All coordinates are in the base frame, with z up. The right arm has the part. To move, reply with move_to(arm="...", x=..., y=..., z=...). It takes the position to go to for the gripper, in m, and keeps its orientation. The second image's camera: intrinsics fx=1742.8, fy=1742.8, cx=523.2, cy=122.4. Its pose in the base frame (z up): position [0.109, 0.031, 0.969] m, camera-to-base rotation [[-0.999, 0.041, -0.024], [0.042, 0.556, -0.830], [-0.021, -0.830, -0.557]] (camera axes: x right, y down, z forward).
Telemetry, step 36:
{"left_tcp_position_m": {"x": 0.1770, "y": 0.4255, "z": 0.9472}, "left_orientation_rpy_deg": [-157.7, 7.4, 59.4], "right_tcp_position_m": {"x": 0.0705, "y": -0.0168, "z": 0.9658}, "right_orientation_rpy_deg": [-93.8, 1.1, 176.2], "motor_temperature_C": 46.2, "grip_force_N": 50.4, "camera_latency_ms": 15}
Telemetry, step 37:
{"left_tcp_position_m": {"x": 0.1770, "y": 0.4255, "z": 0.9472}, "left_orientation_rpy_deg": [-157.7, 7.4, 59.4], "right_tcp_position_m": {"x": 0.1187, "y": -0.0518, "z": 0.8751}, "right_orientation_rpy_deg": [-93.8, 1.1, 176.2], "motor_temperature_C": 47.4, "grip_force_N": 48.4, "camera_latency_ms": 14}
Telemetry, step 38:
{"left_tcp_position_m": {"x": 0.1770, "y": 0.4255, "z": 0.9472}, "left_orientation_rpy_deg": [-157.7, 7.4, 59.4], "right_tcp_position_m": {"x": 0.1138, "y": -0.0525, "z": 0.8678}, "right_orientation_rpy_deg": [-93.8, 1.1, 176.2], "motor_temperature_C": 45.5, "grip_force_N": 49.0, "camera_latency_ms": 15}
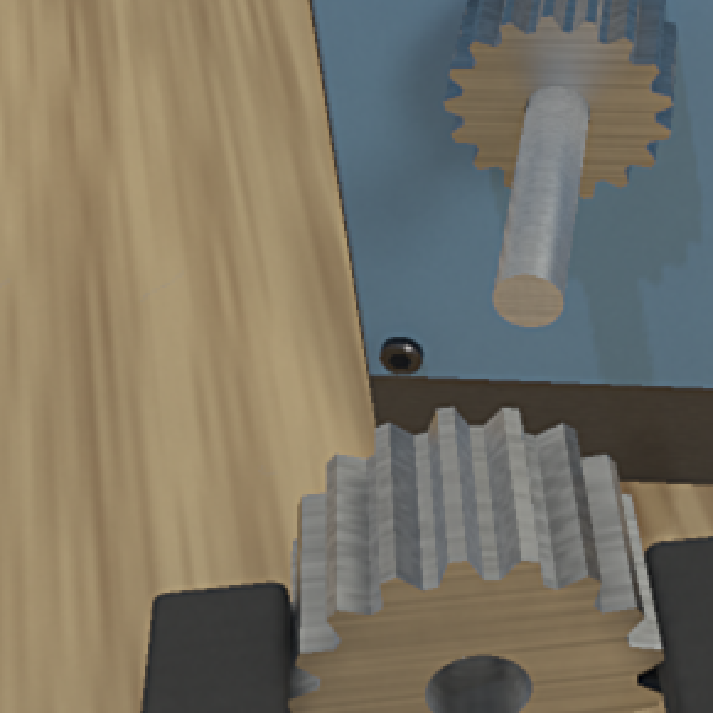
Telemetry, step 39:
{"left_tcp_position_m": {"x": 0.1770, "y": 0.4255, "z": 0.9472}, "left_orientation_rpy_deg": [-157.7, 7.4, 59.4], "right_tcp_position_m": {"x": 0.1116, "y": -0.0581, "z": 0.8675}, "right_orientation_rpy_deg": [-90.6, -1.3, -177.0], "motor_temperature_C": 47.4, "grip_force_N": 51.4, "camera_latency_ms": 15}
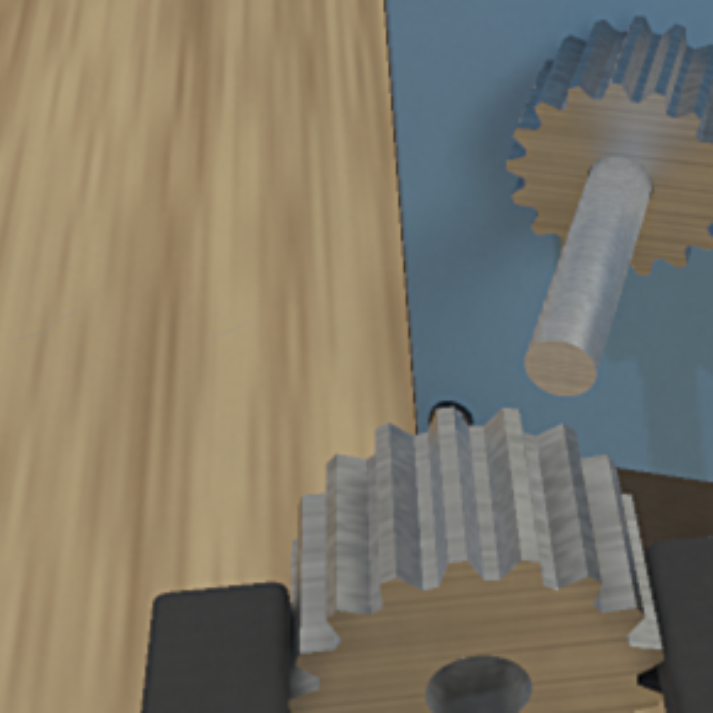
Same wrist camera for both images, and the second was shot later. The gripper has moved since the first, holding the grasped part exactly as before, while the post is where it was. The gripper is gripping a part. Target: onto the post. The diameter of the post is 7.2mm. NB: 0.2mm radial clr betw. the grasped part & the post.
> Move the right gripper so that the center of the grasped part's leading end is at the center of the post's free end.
move_to(arm="right", x=0.1023, y=-0.0925, z=0.8533)
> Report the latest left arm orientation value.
[-157.7, 7.4, 59.4]
